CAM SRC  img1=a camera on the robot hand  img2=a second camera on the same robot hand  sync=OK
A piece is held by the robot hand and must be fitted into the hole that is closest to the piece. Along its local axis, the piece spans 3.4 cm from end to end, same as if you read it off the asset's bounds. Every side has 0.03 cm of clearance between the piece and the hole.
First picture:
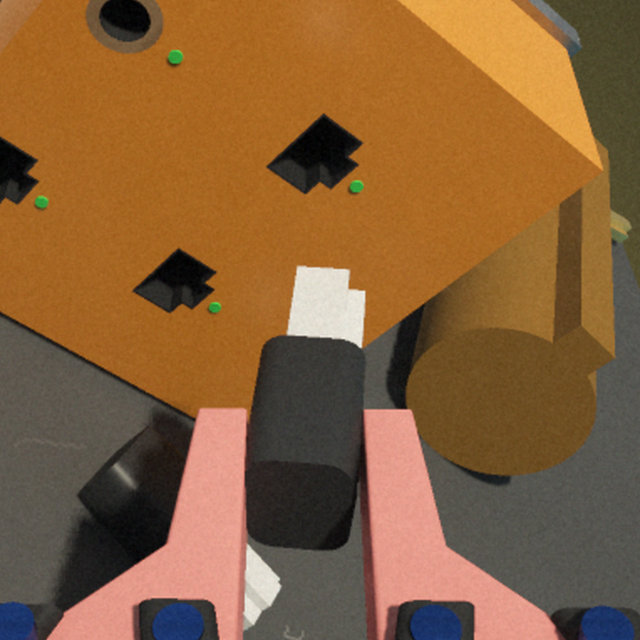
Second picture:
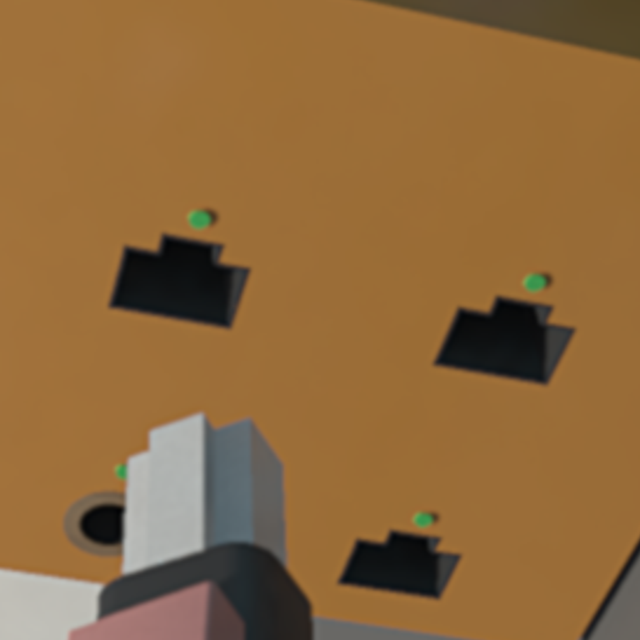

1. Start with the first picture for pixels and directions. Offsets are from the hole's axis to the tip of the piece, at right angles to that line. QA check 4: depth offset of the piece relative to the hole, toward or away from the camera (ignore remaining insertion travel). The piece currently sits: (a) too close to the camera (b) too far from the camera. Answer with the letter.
b
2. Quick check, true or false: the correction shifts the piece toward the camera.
True
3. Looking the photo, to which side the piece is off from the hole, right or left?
Right
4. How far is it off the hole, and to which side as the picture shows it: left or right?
1 mm to the right
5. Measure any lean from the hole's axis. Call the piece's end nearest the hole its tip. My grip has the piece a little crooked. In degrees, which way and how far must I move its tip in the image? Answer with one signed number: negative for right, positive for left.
4°
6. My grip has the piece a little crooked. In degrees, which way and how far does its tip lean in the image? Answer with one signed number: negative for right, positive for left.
-4°
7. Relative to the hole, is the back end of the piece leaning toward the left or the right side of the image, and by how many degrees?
Toward the left side, 4 degrees
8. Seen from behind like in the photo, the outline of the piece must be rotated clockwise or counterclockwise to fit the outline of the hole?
clockwise
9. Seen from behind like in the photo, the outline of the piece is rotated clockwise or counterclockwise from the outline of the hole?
counterclockwise
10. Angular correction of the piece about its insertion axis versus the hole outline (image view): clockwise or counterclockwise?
clockwise
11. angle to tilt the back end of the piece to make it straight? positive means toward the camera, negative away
-4°
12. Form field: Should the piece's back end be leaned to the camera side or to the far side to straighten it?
The back end should be leaned 4° to the far side.
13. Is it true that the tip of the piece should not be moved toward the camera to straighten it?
No
